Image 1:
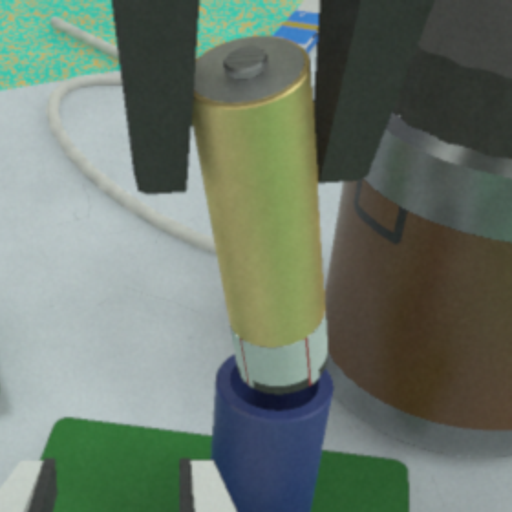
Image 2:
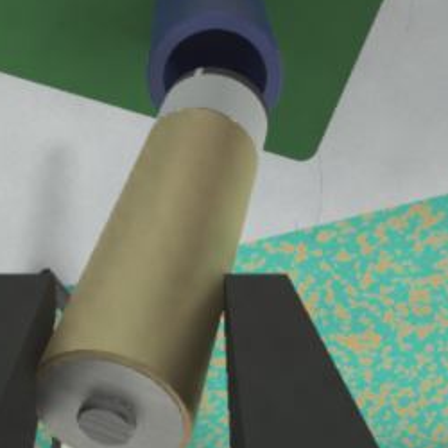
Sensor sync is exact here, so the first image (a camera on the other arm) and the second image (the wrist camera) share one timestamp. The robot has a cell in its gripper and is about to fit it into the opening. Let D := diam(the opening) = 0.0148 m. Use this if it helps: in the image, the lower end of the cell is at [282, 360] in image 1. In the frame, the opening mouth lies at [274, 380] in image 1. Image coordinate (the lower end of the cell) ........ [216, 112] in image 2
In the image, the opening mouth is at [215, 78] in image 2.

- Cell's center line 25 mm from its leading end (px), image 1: [267, 239]
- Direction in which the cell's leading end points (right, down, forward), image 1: [0.19, 0.58, 0.79]
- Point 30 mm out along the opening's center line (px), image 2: [224, 180]
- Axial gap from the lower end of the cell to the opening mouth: 6.4 mm
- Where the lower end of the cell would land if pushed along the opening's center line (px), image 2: [215, 94]
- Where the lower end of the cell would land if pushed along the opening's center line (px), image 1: [278, 390]
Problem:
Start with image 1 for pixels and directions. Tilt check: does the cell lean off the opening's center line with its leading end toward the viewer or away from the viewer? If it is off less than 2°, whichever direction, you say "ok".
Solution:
Away
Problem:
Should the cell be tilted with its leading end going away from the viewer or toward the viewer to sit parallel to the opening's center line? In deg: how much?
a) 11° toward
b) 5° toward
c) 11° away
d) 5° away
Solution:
a
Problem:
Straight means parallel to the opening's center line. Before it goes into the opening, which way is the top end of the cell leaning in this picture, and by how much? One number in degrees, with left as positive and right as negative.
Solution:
9°
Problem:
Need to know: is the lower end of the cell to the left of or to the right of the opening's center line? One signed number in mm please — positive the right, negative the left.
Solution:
0.8
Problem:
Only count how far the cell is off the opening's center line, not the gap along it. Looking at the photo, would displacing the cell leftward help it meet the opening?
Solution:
Yes
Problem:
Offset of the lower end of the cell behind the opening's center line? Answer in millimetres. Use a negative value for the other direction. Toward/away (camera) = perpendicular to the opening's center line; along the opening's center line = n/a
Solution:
-2.4
